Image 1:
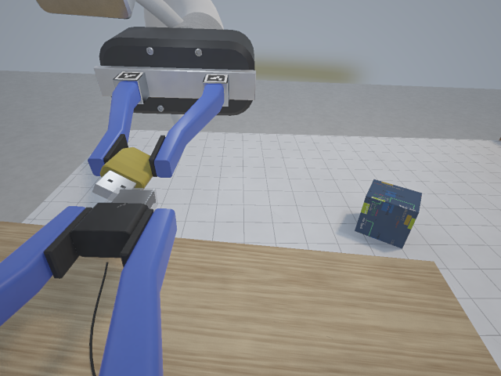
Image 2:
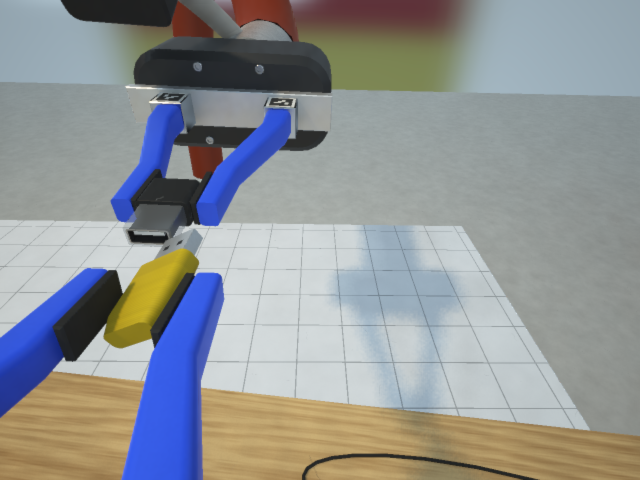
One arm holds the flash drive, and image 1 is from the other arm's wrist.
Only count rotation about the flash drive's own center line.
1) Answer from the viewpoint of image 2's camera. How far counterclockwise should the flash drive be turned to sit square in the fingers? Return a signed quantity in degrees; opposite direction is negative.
-29
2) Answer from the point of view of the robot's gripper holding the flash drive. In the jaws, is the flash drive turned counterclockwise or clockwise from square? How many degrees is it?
Counterclockwise, 29°
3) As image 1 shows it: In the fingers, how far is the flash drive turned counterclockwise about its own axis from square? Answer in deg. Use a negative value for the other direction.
-29
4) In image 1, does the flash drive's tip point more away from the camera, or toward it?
Toward
